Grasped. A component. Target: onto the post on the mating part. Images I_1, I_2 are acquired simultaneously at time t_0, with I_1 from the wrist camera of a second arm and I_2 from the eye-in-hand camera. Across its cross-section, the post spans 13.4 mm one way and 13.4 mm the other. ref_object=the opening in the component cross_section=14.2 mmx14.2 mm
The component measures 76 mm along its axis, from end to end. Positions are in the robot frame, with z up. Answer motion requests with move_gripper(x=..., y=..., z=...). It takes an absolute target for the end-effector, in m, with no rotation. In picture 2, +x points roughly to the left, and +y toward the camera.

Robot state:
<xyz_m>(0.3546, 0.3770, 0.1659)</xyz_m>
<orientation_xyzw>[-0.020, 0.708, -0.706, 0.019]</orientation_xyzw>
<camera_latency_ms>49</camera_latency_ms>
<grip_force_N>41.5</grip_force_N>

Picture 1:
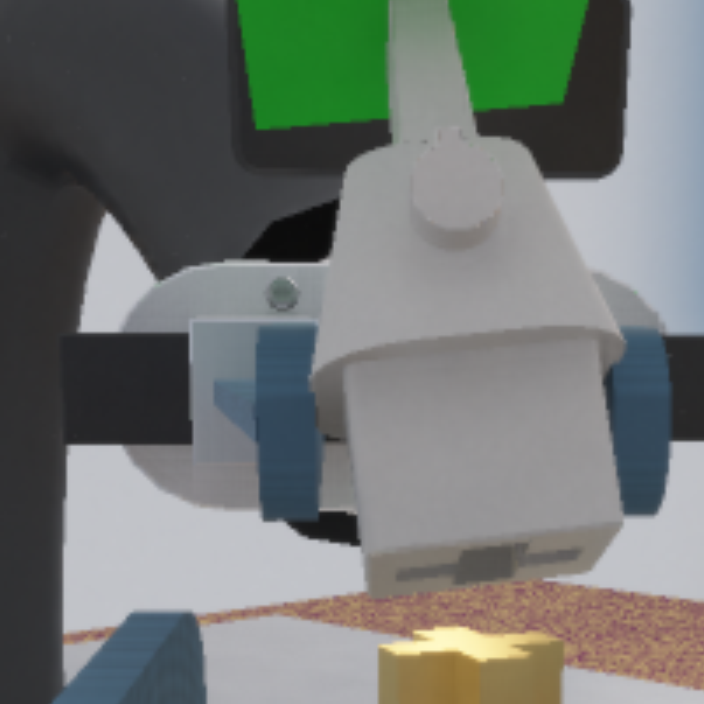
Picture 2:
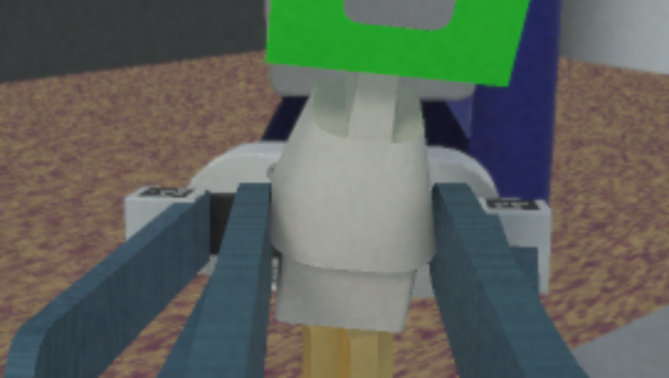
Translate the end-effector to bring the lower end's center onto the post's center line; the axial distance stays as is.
move_gripper(x=0.3532, y=0.3759, z=0.1659)
